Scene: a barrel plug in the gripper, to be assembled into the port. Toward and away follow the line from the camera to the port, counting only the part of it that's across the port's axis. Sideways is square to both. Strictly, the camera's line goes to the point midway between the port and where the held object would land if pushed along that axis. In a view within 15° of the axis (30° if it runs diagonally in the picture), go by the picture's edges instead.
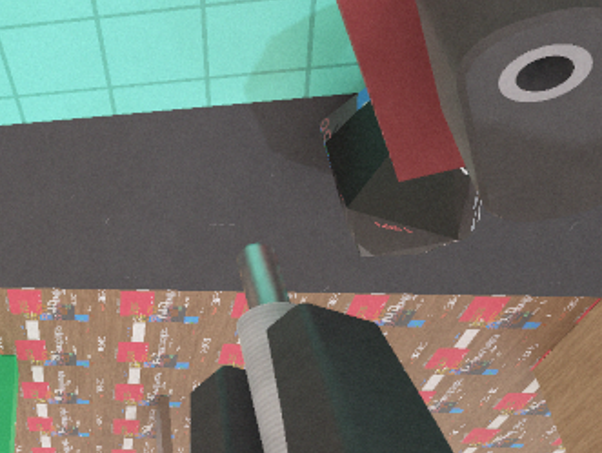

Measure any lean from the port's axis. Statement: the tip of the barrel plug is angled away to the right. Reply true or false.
false
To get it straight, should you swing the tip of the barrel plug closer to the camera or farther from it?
closer
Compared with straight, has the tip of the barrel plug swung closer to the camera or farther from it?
farther
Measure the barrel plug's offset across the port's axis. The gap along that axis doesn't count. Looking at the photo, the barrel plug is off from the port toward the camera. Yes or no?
No
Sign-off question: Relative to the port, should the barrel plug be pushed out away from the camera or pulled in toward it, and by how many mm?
In toward the camera, 12.6 mm
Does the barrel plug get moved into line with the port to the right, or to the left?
right
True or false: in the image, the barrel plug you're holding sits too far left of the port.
True
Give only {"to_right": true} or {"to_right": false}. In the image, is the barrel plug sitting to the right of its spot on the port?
{"to_right": false}
